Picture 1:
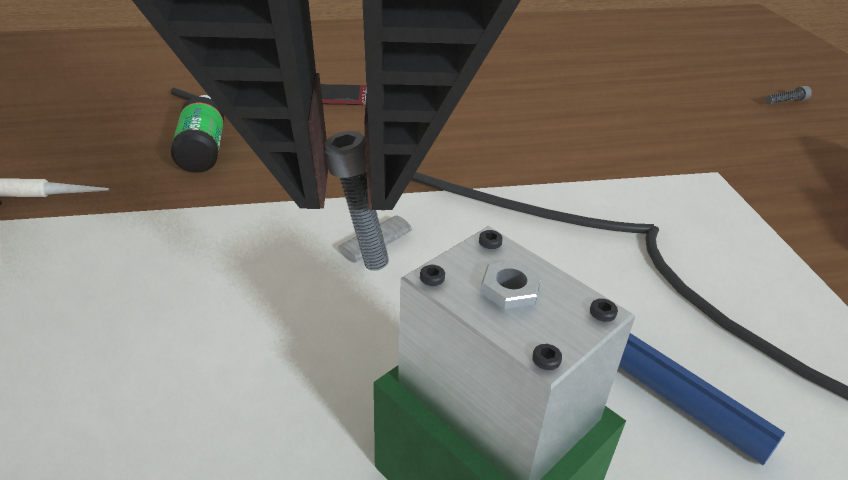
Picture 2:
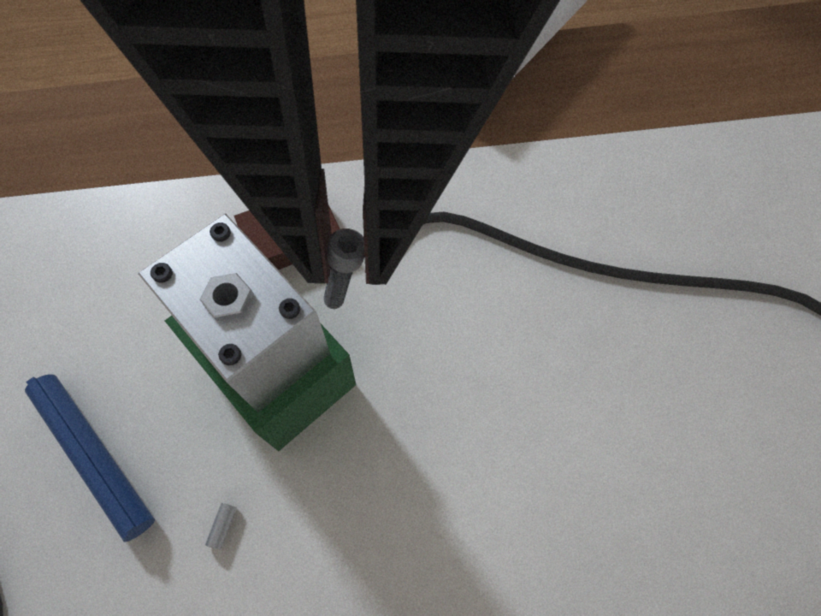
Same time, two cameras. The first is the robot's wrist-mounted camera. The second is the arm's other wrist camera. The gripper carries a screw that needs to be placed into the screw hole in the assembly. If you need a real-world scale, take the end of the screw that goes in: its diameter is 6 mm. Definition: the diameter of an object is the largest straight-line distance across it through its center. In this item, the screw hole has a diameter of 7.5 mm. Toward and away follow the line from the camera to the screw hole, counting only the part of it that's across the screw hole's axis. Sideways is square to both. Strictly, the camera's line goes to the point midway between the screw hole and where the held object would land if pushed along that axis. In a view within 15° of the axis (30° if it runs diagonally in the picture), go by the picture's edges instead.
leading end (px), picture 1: (377, 263)
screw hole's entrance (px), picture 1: (511, 278)
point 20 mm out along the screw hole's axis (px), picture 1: (522, 210)
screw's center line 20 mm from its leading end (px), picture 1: (358, 194)
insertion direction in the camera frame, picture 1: [-0.04, 0.78, 0.62]
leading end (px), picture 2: (333, 300)
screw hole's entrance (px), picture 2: (225, 294)
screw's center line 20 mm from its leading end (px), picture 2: (341, 269)
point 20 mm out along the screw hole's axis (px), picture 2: (203, 262)
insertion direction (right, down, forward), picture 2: [-0.03, 0.39, 0.92]
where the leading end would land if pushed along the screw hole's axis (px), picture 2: (334, 303)
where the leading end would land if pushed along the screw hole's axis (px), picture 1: (377, 269)

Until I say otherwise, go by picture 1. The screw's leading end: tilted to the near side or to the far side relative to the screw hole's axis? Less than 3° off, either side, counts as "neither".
neither

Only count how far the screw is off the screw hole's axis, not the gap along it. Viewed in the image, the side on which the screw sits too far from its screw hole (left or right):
Left
